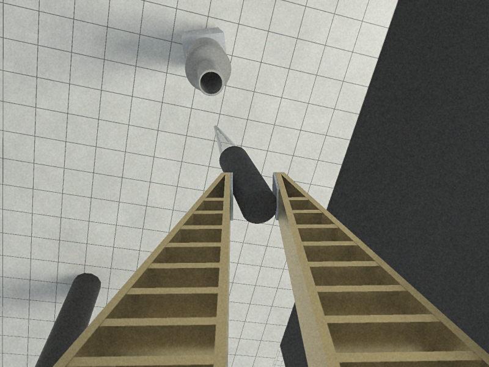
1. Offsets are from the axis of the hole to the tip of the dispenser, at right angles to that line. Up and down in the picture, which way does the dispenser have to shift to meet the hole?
Up

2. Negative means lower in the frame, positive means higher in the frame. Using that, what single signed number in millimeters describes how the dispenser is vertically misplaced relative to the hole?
-17 mm

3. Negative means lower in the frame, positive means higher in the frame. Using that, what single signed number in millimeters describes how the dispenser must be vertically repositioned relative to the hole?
+17 mm

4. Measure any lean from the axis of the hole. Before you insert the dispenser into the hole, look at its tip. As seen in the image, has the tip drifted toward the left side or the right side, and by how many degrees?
The left side, 6 degrees

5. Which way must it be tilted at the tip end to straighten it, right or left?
right
